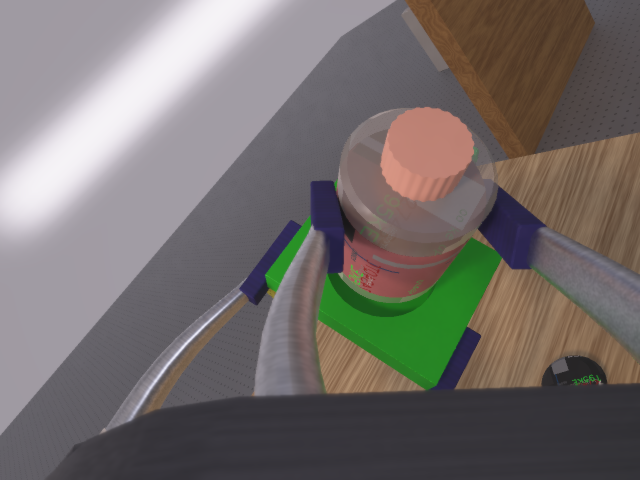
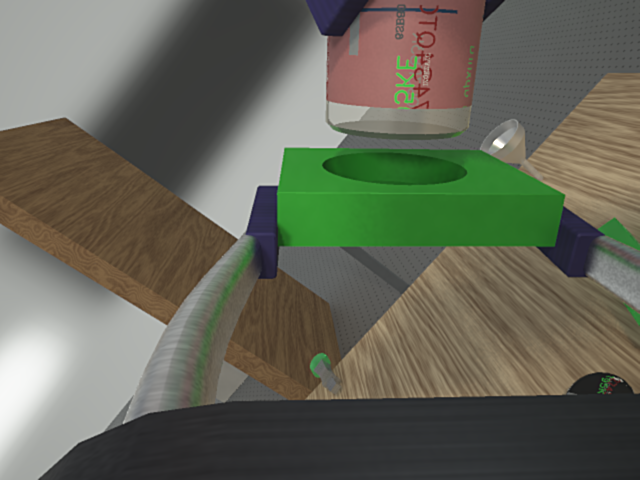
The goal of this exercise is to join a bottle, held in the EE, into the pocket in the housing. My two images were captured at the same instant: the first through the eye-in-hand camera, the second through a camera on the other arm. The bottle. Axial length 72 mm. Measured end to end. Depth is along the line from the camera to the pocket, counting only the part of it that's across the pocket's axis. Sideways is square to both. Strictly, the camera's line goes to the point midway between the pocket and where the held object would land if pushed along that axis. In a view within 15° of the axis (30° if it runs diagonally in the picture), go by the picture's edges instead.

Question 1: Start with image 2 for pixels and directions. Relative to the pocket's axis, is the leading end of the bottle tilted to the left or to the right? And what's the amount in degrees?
0°
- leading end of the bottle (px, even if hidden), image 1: (387, 248)
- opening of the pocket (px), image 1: (382, 261)
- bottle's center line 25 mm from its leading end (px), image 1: (398, 221)
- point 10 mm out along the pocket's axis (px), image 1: (386, 252)
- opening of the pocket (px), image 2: (393, 166)
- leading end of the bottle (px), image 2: (395, 129)
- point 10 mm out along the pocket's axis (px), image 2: (395, 137)
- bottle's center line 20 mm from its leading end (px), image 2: (400, 65)
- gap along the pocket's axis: 12.6 mm
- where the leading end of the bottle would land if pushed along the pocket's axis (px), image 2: (392, 166)
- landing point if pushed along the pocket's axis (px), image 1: (382, 260)
